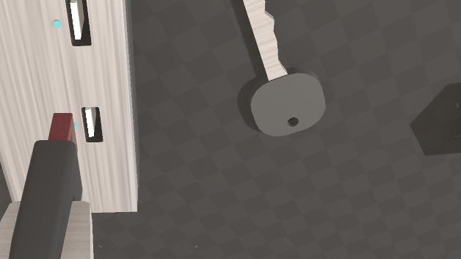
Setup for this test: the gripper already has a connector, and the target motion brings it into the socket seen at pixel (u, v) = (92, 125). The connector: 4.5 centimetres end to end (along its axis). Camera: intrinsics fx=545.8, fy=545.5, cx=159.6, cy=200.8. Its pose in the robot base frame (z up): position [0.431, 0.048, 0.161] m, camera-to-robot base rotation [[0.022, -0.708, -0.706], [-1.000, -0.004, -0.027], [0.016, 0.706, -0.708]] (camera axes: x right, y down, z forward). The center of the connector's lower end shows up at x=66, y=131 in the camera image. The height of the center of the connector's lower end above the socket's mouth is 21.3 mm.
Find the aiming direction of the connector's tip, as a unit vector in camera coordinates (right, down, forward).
[0.01, -0.74, 0.67]

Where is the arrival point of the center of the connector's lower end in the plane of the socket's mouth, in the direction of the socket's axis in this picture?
x=74, y=83

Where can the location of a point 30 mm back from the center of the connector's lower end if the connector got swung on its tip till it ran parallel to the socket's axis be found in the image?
x=50, y=222

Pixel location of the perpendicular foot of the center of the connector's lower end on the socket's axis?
x=86, y=174

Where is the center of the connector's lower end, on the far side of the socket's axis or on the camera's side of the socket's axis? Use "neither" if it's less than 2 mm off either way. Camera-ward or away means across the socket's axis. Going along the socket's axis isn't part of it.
Camera's side

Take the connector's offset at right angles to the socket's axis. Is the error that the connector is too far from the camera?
No

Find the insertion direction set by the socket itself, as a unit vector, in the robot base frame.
[0.00, 0.00, -1.00]

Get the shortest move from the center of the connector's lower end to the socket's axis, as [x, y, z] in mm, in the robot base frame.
[-14.0, -3.9, 0.0]

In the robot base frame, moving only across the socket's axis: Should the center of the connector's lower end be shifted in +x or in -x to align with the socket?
-x

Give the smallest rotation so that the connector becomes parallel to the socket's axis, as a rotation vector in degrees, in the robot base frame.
[1, 3, 0]

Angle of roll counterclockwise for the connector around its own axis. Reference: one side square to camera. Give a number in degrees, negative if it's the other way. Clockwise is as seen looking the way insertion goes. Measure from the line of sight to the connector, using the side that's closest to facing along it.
15.0

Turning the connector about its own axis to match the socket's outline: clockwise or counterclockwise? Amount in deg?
Counterclockwise, 1.1 degrees

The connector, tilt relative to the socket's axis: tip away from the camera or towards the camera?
Towards

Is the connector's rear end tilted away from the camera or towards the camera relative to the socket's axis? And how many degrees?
Away, 3.4 degrees

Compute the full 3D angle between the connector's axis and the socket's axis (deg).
3.4 degrees
